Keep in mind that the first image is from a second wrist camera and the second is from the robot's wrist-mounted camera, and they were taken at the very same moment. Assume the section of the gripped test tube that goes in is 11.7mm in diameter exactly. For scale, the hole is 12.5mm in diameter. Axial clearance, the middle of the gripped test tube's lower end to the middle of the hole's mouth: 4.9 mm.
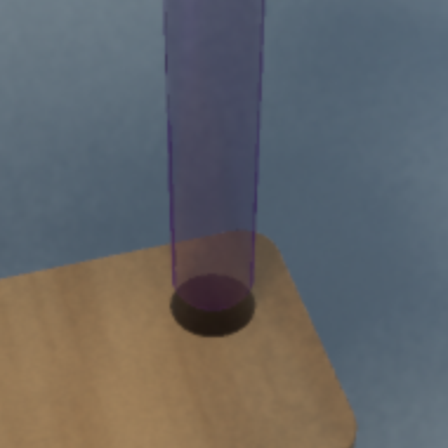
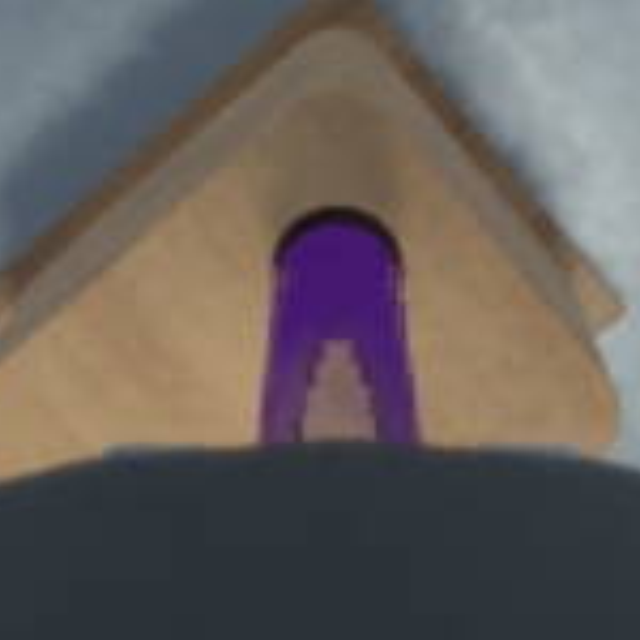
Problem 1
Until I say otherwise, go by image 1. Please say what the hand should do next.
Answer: It's lined up and straight, so guide it straight in.
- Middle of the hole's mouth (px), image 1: (212, 305)
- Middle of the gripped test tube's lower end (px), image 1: (212, 282)
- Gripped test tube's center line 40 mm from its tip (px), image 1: (214, 55)
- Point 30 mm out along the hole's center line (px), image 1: (213, 149)
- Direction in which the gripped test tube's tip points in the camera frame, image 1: [-0.01, 0.66, 0.75]
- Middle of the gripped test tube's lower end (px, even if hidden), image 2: (337, 285)
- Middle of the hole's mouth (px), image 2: (337, 272)
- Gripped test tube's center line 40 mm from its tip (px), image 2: (338, 410)
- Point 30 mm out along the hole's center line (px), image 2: (337, 357)
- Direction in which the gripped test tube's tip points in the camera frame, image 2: [0.00, -0.35, 0.94]
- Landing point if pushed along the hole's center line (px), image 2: (337, 273)
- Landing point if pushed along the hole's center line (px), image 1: (212, 305)
